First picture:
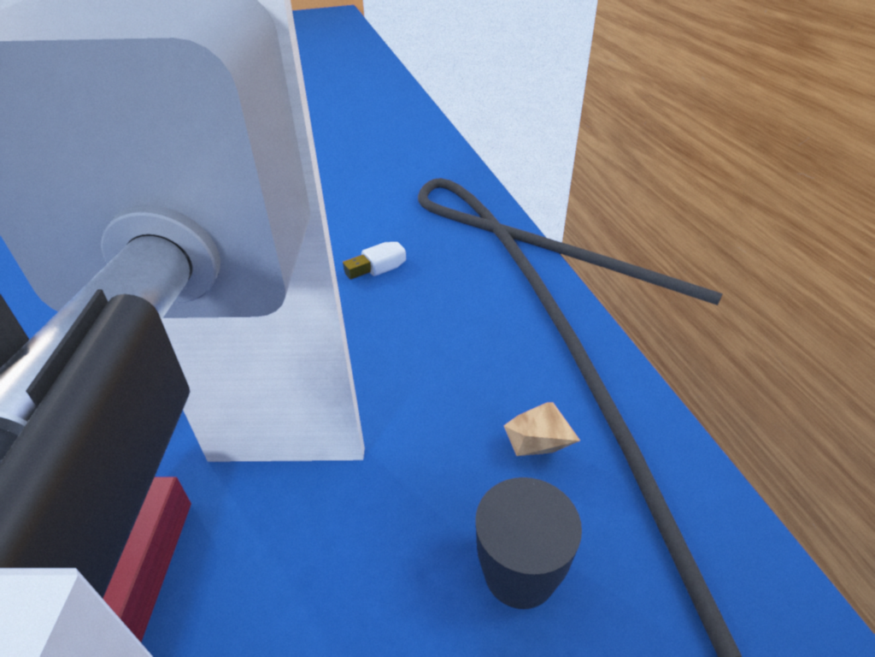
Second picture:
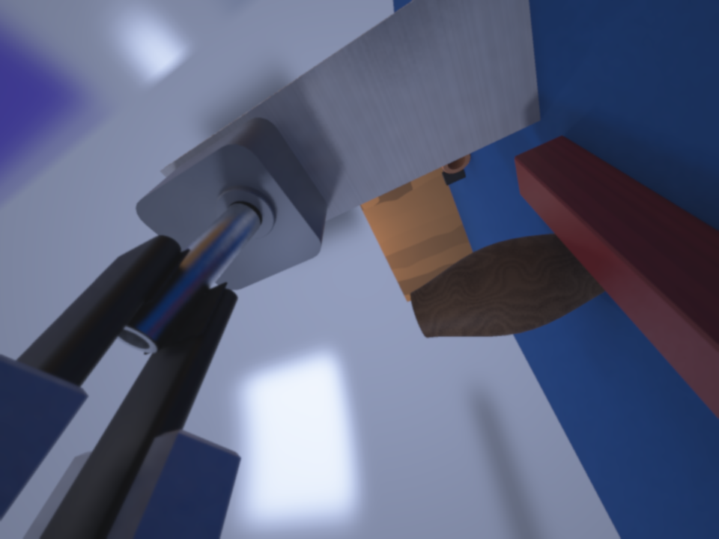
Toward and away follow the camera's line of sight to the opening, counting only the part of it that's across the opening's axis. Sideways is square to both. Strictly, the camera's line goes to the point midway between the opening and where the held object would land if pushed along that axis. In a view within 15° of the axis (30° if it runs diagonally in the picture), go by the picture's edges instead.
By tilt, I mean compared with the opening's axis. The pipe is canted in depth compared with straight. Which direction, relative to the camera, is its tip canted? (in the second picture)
Toward the camera
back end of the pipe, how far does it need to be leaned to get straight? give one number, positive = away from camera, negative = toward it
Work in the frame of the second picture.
-9°
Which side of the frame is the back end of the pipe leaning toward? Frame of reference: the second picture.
Left
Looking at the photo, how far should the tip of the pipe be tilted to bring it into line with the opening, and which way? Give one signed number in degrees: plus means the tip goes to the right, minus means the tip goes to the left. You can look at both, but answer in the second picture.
-9°
